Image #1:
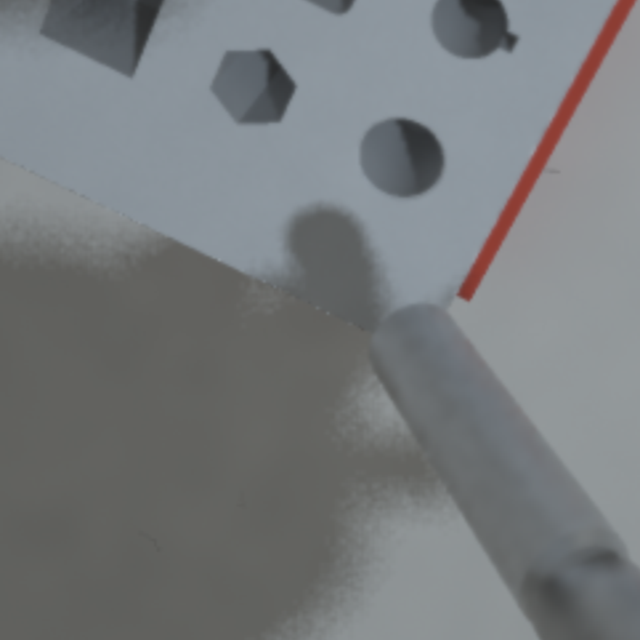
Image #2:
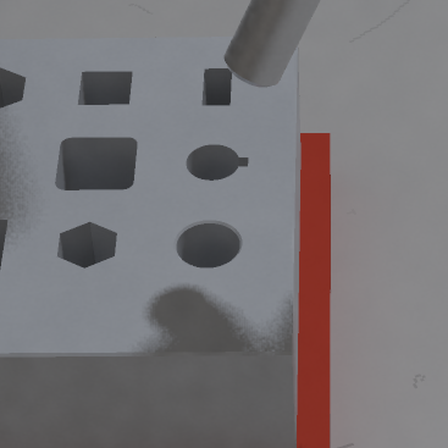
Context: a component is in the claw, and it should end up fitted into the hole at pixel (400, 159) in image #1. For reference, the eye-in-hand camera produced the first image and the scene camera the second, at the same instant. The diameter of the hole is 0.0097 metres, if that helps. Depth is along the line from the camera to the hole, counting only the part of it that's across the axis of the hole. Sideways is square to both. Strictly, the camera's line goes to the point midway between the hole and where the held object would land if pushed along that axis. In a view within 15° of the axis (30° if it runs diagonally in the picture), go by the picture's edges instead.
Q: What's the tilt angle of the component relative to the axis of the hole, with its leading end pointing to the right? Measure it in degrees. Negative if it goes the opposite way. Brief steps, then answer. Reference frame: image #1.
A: Leading end at [410, 340]
30 mm back along its center line: [547, 539]
If it were straight, that would be at [339, 560]
The difference has a component of 189.5 px to the right
At about 13.86 px/mm, that's 189.5 / 13.86 = 13.7 mm
Its rear end leans asin(13.7 / 30) = 27° that way, so its leading end points to the left
=> -27

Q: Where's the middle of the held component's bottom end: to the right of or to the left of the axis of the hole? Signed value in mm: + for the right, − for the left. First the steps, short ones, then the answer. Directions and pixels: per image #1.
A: Leading end at [410, 340], hole at [400, 159]
Gap along the axis ≈ 33.3 mm
Pushed straight in, it lands at [459, 189]
Its miss has a component of 65.7 px to the right
Scale that way ≈ 8.79 px/mm
Offset = 65.7 / 8.79 = 7.5 mm
=> 7.5

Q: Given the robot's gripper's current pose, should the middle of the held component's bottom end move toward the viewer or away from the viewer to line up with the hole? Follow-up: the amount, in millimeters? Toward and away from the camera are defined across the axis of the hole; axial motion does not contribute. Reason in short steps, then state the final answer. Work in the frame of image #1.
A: Image #1: leading end at [410, 340], hole at [400, 159]
Image #2: leading end at [249, 73], hole at [208, 243]
Let g be the gap along the axis, d the offset away from image #1's camera, and s the offset to the right in image #1
s ≈ 7.5 mm
In image #1 it looks 14.7 mm out along the axis: 0.43 g + 0.9 d - 0.05 s = 14.7
In image #2 it looks 23.3 mm out along the axis: 0.72 g - 0.7 d + 0.01 s = 23.3
Solving: g = 33.1 mm, d = 0.9 mm
=> Toward, 0.9 mm
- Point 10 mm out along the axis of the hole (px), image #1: [384, 196]
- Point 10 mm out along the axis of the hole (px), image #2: [204, 195]
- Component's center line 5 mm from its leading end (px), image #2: [264, 43]
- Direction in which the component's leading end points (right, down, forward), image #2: [-0.41, 0.75, 0.51]
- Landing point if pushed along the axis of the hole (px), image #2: [257, 243]
